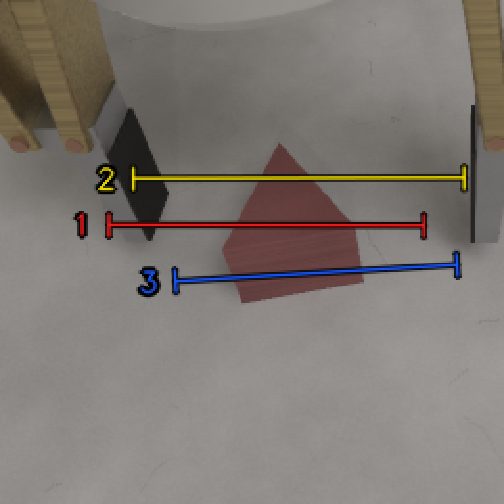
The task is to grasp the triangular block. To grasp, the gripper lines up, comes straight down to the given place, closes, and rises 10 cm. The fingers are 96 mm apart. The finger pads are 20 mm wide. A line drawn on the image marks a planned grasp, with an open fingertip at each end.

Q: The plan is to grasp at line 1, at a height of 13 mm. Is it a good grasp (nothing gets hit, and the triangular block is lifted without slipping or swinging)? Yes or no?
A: Yes
